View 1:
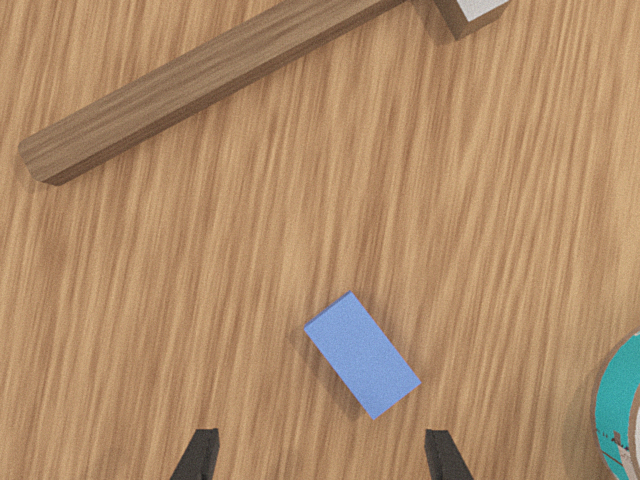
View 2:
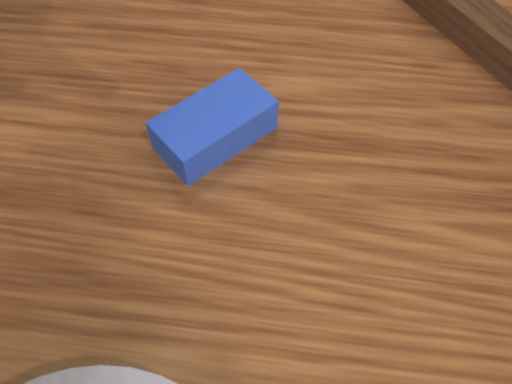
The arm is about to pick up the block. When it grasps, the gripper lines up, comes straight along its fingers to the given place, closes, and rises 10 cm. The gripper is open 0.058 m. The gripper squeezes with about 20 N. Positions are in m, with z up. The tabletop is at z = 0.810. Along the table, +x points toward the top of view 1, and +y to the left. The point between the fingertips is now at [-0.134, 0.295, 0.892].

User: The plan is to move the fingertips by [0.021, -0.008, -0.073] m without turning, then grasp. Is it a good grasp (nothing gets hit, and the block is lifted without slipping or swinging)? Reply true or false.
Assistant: true
